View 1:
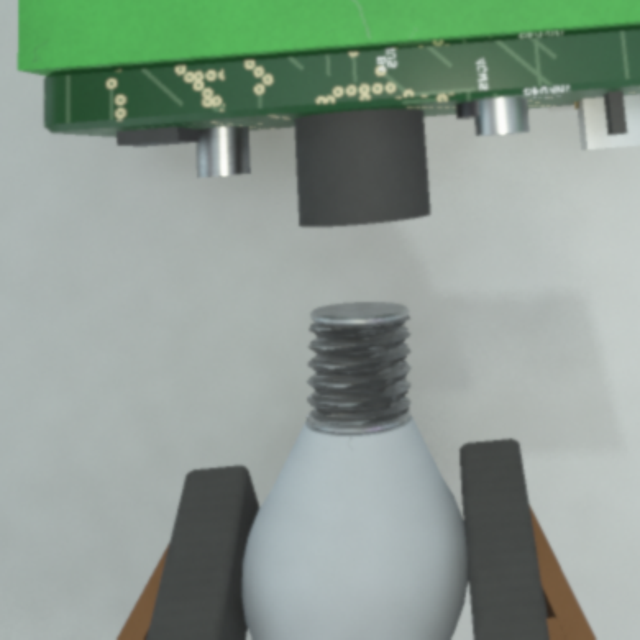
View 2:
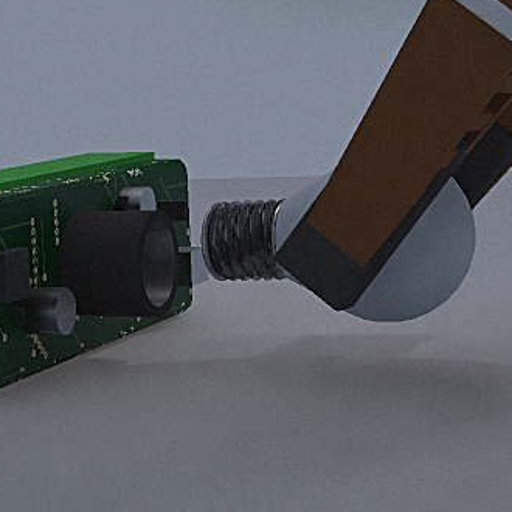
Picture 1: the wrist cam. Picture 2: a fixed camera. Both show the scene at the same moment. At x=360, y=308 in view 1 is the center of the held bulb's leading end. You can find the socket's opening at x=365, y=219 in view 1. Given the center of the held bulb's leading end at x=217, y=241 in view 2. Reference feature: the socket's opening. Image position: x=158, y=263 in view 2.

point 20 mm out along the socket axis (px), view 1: x=374, y=365
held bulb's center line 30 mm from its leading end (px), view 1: x=358, y=553
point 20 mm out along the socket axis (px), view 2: x=265, y=264
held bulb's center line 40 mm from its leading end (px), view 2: x=439, y=234
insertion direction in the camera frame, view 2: [-0.91, 0.01, 0.41]
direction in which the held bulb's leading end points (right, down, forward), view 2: [-0.88, 0.04, 0.47]
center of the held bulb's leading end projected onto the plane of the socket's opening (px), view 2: x=155, y=241
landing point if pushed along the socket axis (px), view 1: x=355, y=222

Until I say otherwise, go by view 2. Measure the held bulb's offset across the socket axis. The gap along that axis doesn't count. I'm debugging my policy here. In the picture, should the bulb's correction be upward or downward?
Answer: Downward

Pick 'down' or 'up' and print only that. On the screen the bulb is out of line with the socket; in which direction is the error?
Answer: up

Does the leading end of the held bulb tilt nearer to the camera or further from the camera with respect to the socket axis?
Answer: further

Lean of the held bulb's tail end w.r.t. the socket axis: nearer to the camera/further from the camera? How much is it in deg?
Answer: nearer, 4 deg

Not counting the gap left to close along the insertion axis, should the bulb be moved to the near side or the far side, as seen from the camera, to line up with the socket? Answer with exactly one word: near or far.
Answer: far

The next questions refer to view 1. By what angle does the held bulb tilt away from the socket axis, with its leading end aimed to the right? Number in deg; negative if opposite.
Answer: +4

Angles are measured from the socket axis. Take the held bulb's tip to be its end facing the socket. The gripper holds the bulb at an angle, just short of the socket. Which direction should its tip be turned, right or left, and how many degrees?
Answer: Left, 4 degrees
